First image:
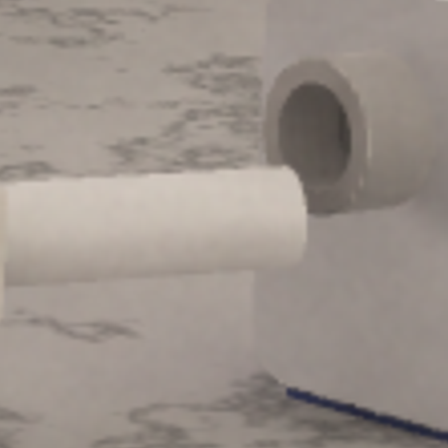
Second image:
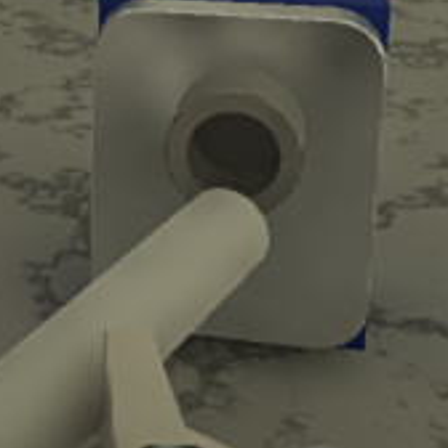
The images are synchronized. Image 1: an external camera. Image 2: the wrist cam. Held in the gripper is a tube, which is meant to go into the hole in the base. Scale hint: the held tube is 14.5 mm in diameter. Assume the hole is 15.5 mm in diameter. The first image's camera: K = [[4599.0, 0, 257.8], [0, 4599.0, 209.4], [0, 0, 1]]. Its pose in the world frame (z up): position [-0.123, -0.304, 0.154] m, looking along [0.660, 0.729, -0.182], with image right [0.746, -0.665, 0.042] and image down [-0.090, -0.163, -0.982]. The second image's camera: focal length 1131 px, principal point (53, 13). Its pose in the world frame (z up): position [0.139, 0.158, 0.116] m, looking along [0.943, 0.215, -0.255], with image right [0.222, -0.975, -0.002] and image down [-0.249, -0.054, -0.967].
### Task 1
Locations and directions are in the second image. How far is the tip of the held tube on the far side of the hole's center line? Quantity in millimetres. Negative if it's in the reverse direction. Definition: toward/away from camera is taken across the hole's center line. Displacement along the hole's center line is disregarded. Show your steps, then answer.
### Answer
The second image: leading end at (227, 229), hole at (232, 156)
The first image: leading end at (288, 217), hole at (314, 136)
Let g be the gap along the axis, d the offset away from the second image's camera, and s the offset to the right in the second image
s ≈ 1.3 mm
In the second image it looks 11.9 mm out along the axis: 0.37 g + 0.93 d - 0.01 s = 11.9
In the first image it looks 4.9 mm out along the axis: 0.74 g + 0.23 d - 0.63 s = 4.9
Solving: g = 4.3 mm, d = 11.1 mm
Final answer: 11.1

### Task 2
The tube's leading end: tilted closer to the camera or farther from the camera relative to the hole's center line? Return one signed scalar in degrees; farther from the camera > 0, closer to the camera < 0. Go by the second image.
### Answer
-5

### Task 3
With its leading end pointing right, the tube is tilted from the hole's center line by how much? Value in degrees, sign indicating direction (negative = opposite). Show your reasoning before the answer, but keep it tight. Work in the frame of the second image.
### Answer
Leading end at (227, 229)
50 mm back along its center line: (59, 384)
If it were straight, that would be at (196, 405)
The difference has a component of 140.6 px left
At about 8.08 px/mm, that's 140.6 / 8.08 = 17.4 mm
Its rear end leans asin(17.4 / 50) = 20° that way, so its leading end points right
Final answer: 20
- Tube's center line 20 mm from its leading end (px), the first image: (155, 225)
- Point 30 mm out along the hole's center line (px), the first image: (153, 154)
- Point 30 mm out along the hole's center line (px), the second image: (217, 235)
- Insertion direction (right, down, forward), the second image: [0.22, -0.25, 0.94]
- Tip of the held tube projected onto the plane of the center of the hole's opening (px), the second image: (229, 218)
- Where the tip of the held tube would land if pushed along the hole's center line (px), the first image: (310, 214)
